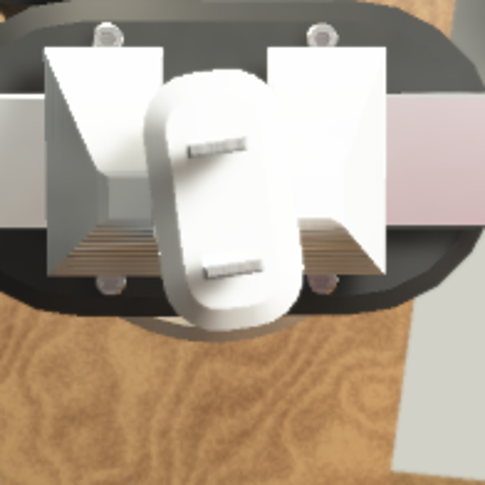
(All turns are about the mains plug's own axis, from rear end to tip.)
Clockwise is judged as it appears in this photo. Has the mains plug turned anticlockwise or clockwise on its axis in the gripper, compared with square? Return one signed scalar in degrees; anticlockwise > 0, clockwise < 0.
7
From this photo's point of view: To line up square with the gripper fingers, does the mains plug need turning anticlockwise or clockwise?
Clockwise
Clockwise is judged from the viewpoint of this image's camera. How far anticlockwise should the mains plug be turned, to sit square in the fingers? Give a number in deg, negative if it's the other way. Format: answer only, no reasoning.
-7
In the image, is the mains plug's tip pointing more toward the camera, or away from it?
Toward
